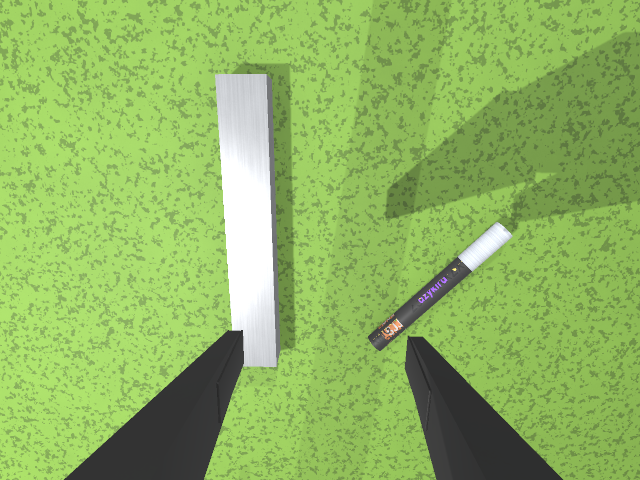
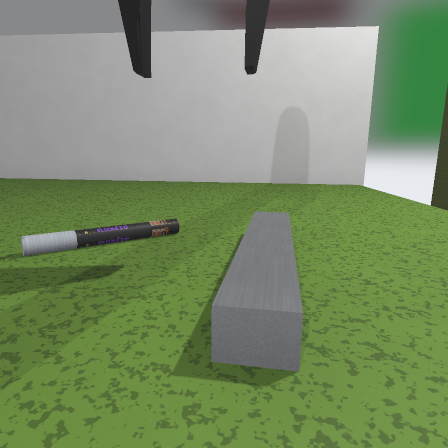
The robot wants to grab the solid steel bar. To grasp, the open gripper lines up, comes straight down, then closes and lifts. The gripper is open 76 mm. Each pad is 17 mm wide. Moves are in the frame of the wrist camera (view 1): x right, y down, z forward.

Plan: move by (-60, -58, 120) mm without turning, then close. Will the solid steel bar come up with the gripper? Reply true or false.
true
